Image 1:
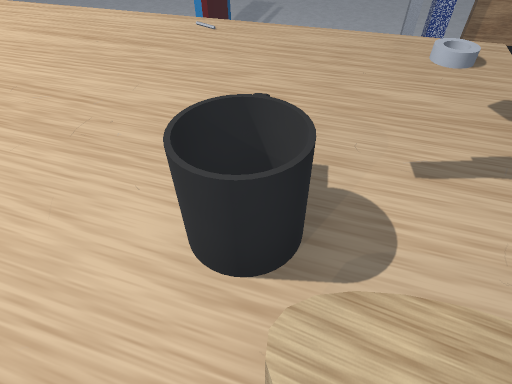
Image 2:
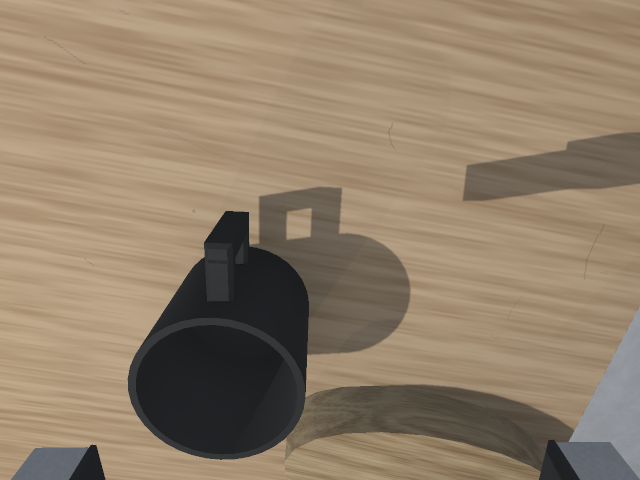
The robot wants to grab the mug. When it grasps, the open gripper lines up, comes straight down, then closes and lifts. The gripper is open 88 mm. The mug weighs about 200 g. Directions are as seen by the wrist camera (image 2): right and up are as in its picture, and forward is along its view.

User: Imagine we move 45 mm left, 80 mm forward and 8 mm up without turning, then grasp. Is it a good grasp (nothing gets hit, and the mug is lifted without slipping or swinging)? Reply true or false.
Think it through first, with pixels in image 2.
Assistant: Open fingertips: (94, 341) and (317, 339)
Their height above the table: 89 mm
Way in: clear.
Between the pads: nothing. They close 10 mm short of it.
Answer: false
